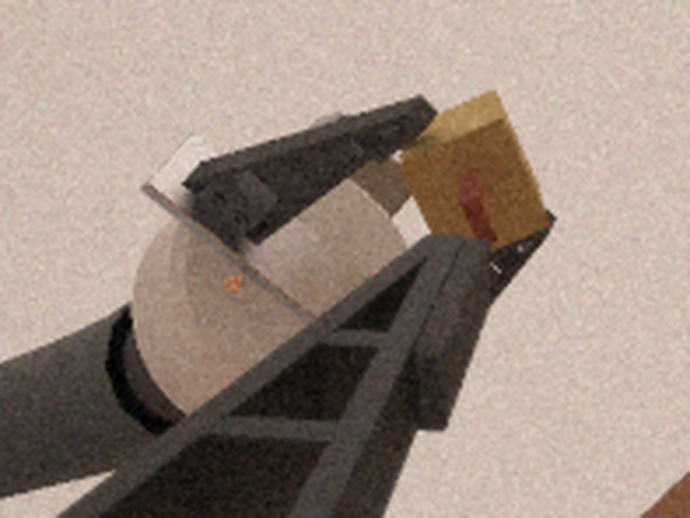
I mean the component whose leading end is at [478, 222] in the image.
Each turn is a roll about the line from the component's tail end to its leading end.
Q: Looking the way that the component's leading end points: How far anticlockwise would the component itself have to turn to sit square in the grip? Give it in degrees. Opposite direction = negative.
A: -23

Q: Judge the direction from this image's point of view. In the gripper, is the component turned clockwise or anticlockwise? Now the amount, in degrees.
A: clockwise, 23°
